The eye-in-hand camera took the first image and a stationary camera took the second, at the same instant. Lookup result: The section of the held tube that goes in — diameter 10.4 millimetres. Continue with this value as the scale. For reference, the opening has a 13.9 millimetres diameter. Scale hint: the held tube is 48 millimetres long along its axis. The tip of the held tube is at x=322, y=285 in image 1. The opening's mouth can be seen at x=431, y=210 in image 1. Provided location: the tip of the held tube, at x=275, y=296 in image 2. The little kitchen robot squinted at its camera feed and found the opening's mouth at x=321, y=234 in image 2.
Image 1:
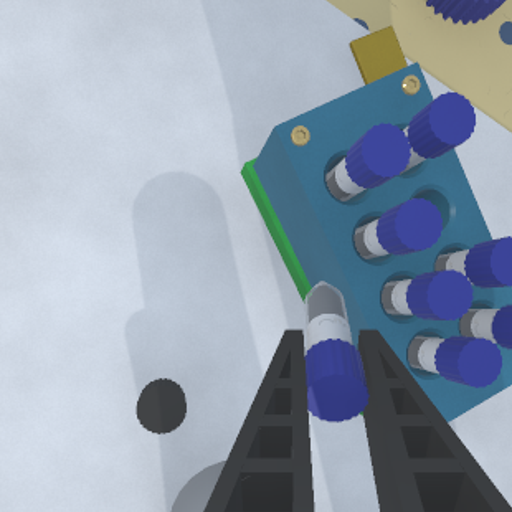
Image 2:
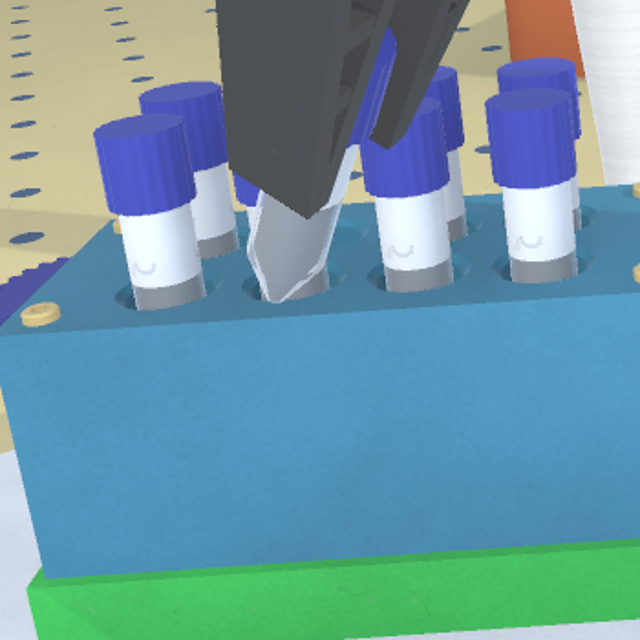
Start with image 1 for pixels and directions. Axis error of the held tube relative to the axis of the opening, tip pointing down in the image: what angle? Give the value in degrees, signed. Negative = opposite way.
-26

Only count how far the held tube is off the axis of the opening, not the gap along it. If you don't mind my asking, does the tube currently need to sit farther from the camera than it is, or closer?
farther

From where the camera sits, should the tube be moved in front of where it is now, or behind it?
behind

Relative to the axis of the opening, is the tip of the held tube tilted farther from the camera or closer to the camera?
farther

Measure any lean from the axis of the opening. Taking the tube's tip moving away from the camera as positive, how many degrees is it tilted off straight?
21°
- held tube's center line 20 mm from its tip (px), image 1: x=327, y=324
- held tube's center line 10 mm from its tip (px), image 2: x=287, y=248
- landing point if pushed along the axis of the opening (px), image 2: x=283, y=344
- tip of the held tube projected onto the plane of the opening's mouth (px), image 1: x=315, y=286

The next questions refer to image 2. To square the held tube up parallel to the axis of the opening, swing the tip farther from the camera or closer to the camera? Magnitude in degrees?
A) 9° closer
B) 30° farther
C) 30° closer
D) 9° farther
C

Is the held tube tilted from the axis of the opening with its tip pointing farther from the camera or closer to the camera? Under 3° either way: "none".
farther
